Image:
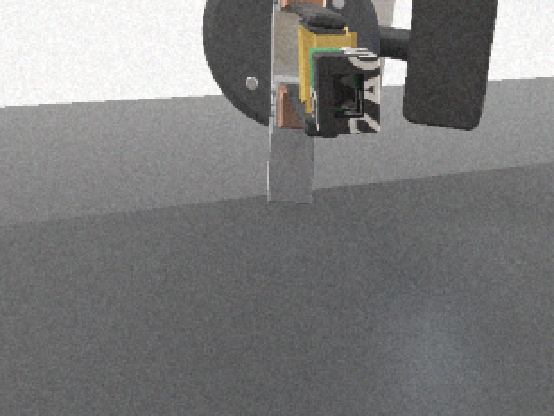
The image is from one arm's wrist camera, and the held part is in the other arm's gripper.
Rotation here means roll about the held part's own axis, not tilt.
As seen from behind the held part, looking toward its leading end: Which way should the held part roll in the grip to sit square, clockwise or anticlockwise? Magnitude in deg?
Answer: 5.4° anticlockwise

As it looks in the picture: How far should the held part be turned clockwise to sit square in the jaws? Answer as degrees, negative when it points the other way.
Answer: 5.4

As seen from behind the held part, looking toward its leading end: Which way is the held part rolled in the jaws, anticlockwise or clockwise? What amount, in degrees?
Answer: 5.4° clockwise

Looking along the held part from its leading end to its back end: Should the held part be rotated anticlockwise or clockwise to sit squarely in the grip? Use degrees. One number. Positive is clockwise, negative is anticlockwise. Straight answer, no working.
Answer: 5.4
